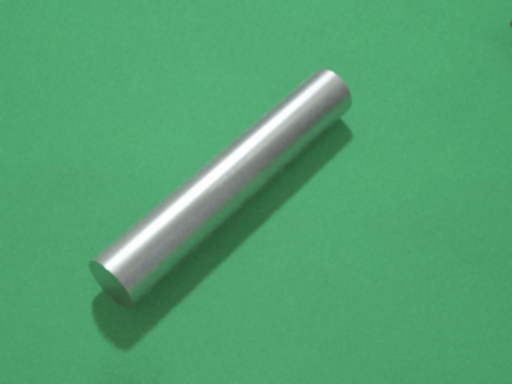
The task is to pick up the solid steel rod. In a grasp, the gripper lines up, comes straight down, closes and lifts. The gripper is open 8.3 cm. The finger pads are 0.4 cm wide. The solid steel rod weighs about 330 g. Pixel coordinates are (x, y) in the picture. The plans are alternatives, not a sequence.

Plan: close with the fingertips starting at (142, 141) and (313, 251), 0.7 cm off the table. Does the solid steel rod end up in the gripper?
Yes

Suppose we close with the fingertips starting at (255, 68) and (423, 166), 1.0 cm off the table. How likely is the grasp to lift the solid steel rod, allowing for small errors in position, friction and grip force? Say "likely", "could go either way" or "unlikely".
could go either way

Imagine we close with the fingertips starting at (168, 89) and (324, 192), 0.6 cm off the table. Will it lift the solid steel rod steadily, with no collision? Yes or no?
Yes

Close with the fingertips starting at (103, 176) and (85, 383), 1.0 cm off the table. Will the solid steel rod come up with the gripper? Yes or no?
No

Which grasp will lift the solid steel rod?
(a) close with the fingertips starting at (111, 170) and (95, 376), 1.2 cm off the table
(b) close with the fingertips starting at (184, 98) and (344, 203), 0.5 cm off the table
(b)

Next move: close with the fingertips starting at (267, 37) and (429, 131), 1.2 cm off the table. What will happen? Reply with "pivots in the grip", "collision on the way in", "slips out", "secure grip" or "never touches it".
never touches it

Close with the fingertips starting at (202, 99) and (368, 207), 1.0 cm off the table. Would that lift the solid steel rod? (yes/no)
yes
